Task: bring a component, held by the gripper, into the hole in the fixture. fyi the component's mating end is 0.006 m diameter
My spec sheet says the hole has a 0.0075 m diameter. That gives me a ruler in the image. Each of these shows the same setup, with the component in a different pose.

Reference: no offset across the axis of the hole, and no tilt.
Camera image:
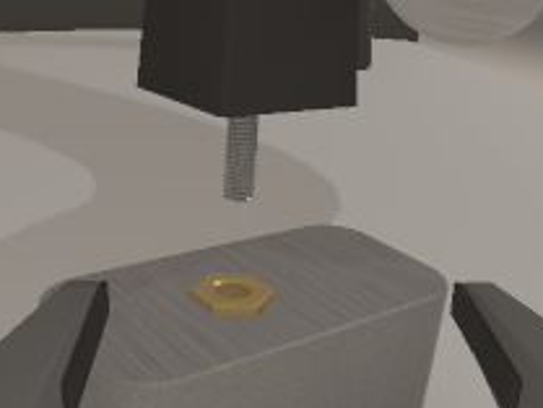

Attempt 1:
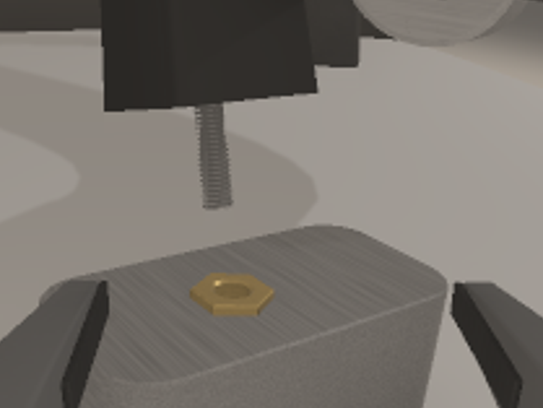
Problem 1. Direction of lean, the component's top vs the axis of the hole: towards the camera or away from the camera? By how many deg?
10° away

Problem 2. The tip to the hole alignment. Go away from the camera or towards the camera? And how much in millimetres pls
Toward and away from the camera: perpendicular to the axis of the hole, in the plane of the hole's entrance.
1.5 mm away
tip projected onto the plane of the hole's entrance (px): [214, 290]
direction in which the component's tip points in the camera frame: [0.09, 0.95, 0.28]
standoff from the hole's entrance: 17.5 mm

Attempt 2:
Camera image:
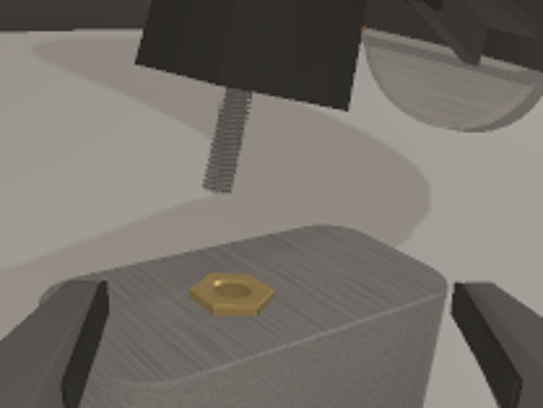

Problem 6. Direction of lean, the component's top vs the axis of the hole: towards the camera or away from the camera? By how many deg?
8° away

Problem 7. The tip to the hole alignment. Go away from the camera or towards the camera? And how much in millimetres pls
1.6 mm away
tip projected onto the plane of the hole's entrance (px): [211, 290]
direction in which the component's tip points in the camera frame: [-0.22, 0.93, 0.30]
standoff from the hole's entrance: 20.9 mm

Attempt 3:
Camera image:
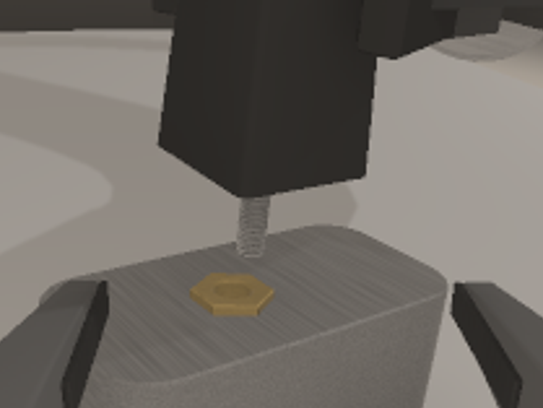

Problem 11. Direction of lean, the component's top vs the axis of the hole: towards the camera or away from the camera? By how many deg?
4° towards

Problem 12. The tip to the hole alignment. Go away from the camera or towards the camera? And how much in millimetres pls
5.0 mm towards
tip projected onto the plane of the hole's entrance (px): [247, 278]
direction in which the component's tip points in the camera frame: [-0.10, 0.86, 0.51]
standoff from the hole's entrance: 6.2 mm

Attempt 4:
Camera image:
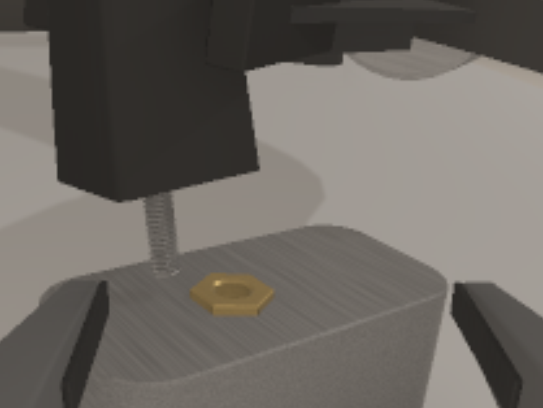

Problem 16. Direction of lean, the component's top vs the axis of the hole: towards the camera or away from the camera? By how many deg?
5° away

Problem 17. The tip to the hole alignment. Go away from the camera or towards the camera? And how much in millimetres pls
1.4 mm towards
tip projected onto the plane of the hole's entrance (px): [166, 282]
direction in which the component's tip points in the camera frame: [0.08, 0.93, 0.36]
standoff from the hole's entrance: 2.4 mm

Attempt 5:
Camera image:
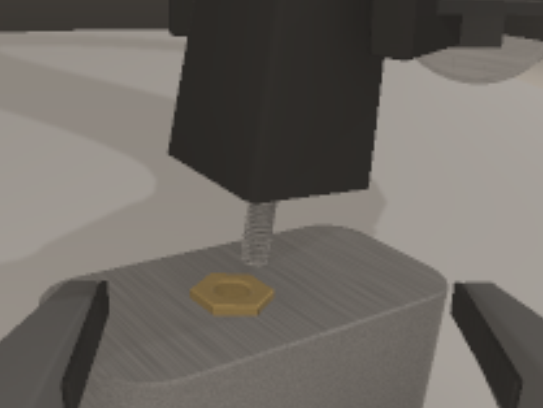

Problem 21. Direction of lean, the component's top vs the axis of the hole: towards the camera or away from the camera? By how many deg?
1° towards

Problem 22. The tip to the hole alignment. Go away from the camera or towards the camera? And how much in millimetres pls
7.7 mm towards
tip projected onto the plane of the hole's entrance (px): [253, 273]
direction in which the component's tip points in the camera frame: [-0.12, 0.88, 0.46]
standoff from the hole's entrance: 3.1 mm

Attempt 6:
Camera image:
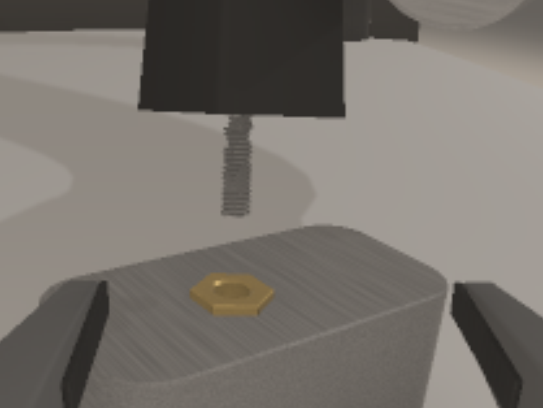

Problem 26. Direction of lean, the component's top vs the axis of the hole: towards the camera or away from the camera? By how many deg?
12° away

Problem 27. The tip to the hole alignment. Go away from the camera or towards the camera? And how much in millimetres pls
3.2 mm towards
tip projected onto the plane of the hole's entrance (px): [231, 281]
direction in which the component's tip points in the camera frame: [-0.04, 0.97, 0.25]
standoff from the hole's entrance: 14.3 mm

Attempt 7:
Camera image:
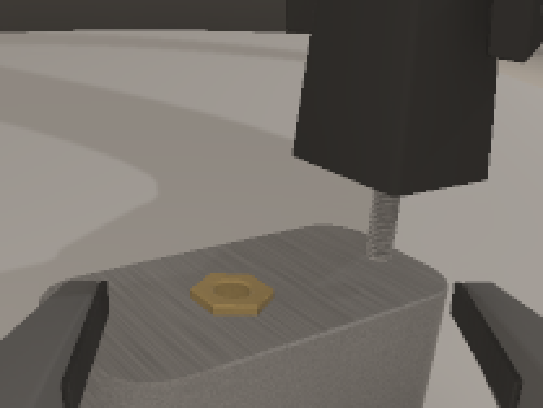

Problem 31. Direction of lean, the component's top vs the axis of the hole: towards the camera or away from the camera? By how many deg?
0°

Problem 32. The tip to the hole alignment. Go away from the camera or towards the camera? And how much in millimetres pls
13.7 mm towards
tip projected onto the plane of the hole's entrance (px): [375, 275]
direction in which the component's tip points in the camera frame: [-0.06, 0.90, 0.44]
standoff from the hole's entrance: 4.7 mm
